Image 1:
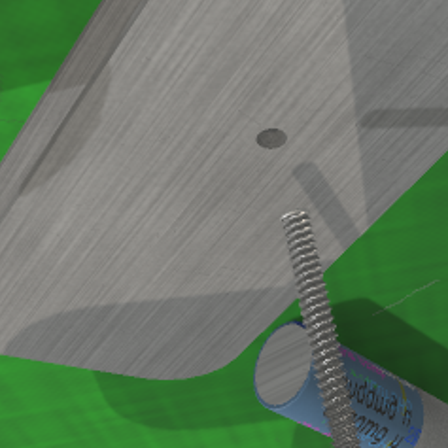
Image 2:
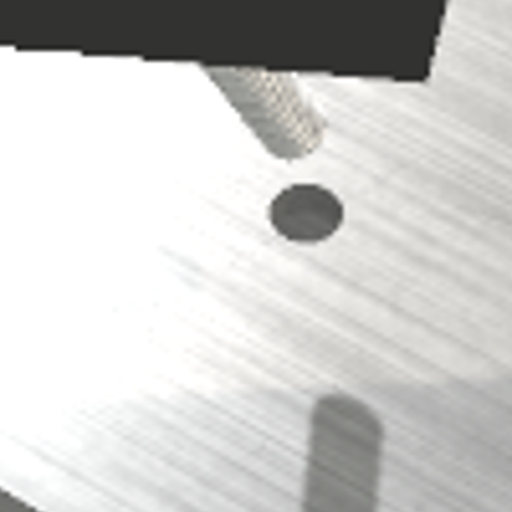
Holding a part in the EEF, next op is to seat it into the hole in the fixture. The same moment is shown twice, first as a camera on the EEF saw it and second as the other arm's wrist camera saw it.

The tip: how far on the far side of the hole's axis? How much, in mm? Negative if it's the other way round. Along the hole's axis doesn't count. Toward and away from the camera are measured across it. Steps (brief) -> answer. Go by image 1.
Image 1: tip at (293, 212), hole at (271, 138)
Image 2: tip at (295, 130), hole at (306, 213)
Let g be the gap along the axis, d the offset away from image 1's camera, and s the offset to the right in image 1
s ≈ 2.8 mm
In image 1 it looks 9.5 mm out along the axis: 0.78 g + 0.63 d - 0.01 s = 9.5
In image 2 it looks -0.7 mm across the axis (right is positive): -1.0 d - 0.01 s = -0.7
Solving: g = 11.7 mm, d = 0.7 mm
Final answer: 0.7
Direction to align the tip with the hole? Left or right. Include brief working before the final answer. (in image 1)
Tip at (293, 212), hole at (271, 138)
Gap along the axis ≈ 11.6 mm
Pushed straight in, it lands at (291, 140)
Its miss has a component of 19.6 px right
Scale that way ≈ 7.04 px/mm
Offset = 19.6 / 7.04 = 2.8 mm
Final answer: left
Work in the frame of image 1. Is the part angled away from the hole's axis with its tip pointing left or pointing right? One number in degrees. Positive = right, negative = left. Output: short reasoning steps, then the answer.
Tip at (293, 212)
20 mm back along its center line: (332, 384)
If it were straight, that would be at (299, 374)
The difference has a component of 34.7 px right
At about 8.86 px/mm, that's 34.7 / 8.86 = 3.9 mm
Its rear end leans asin(3.9 / 20) = 11° that way, so its tip points left
Final answer: -11
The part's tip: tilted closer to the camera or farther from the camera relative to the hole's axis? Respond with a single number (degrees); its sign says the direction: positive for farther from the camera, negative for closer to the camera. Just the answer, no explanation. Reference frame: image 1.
-20
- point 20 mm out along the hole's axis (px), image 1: (273, 272)
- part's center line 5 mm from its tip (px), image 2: (265, 91)
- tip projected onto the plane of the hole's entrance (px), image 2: (292, 251)
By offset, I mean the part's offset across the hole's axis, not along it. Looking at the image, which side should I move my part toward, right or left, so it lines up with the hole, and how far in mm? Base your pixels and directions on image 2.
Right, 0.8 mm
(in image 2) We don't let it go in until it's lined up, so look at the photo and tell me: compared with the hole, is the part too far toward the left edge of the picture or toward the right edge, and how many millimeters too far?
Toward the left edge, 0.8 mm
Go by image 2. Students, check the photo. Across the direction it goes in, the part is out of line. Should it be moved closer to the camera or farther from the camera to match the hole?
Farther
